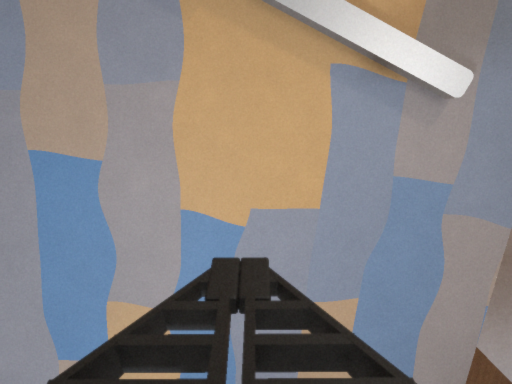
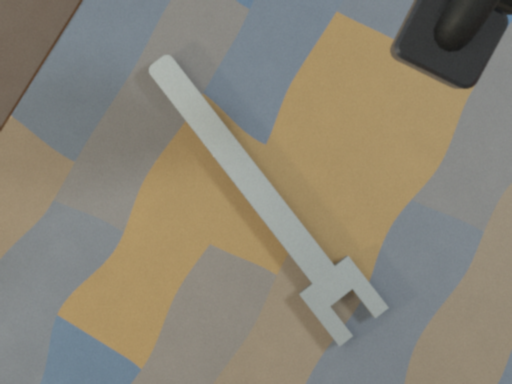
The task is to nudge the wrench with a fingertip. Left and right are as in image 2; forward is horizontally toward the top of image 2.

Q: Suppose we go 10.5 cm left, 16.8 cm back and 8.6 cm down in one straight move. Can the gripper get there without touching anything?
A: Yes.
